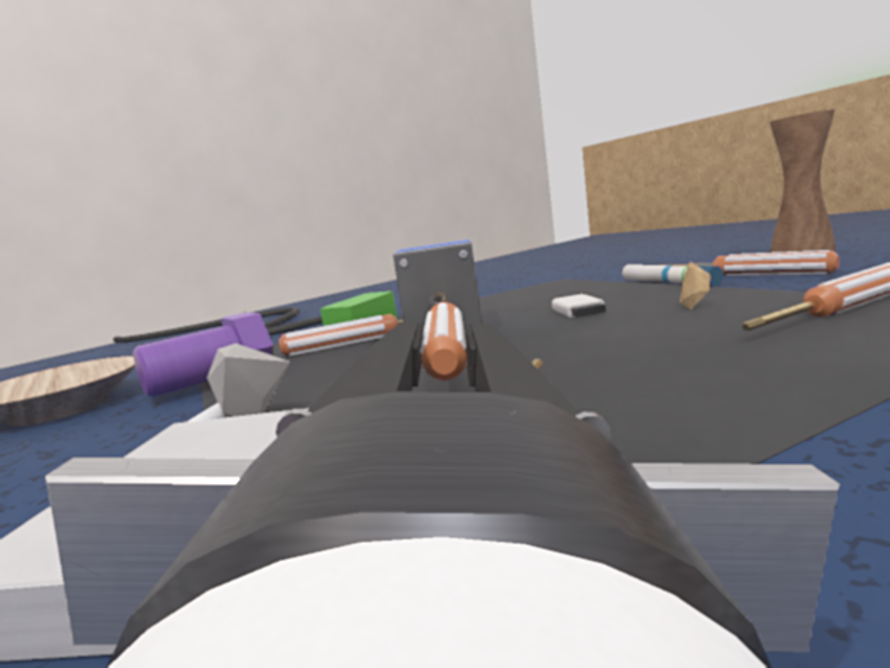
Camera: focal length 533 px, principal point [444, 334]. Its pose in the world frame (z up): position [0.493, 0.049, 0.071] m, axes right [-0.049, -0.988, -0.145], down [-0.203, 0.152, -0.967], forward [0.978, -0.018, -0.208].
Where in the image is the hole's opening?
[438, 299]
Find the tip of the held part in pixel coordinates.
[444, 300]
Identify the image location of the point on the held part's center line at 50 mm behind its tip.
[444, 316]
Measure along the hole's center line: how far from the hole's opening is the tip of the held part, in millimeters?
Can't tell exactly when looking along the axis: probably 0 to 28 mm. A side view would help.
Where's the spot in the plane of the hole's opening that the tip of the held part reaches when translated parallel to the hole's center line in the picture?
[444, 300]
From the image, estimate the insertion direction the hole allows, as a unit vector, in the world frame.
[1.00, -0.05, 0.00]
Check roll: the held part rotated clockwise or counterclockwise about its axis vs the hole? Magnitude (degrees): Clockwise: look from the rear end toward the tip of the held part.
Hard to tell from this view: probably between 35° clockwise and 10° counterclockwise. A closer look or another angle would help.
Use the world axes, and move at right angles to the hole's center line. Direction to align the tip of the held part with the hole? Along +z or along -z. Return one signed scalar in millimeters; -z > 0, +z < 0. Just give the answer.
-0.8
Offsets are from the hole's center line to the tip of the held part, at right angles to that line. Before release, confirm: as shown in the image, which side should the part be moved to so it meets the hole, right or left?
Left
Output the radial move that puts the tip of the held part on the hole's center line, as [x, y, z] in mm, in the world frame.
[0.2, 3.6, 0.8]
